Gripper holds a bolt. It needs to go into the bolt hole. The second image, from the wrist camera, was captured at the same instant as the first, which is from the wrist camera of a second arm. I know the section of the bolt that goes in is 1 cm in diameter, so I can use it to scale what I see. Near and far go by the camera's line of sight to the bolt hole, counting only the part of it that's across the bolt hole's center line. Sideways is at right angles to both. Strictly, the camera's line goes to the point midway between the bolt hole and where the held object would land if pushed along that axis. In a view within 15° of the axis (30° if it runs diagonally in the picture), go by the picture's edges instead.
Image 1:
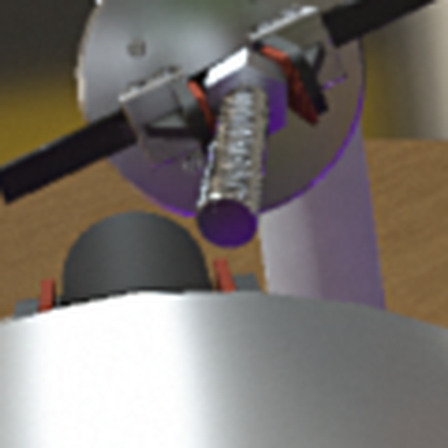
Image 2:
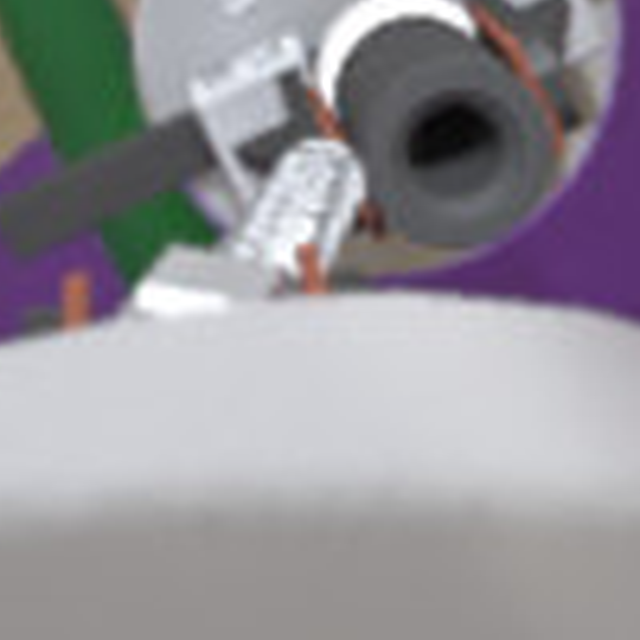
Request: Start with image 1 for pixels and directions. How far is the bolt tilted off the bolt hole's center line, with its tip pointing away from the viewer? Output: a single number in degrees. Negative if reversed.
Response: +3.7
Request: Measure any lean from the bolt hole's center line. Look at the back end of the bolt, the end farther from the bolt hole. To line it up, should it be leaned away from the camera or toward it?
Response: Away
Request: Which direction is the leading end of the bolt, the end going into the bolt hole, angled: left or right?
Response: left
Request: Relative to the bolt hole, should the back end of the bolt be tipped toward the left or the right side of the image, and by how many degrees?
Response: Toward the left side, 15.3 degrees
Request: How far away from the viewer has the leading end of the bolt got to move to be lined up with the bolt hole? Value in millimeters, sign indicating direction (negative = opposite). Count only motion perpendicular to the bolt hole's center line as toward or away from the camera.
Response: +3
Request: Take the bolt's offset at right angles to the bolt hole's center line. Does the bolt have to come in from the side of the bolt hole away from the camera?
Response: No
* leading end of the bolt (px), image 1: (226, 223)
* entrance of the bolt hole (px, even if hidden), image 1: (134, 276)
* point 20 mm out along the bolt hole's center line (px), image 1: (128, 218)
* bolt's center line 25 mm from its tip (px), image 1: (239, 148)
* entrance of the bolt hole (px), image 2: (458, 155)
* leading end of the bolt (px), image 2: (321, 182)
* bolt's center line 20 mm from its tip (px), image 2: (283, 246)
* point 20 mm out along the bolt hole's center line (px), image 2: (497, 210)
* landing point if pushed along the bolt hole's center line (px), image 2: (318, 173)
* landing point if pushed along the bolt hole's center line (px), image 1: (230, 234)
